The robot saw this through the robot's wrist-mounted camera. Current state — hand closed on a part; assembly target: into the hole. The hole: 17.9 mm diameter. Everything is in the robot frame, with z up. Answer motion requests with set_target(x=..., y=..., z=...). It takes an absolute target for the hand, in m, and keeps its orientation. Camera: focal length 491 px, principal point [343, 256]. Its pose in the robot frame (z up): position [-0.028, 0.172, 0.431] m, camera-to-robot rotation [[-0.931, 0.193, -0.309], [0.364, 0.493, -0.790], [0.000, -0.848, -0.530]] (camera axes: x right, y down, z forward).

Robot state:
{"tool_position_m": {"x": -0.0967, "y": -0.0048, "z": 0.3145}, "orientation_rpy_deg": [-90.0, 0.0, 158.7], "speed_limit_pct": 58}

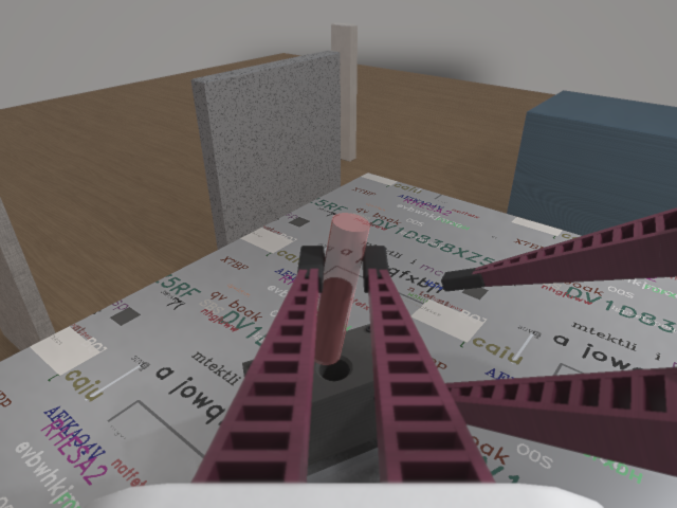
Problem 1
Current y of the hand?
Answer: -0.0048
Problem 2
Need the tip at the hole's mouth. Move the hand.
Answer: set_target(x=-0.1084, y=-0.0217, z=0.2857)
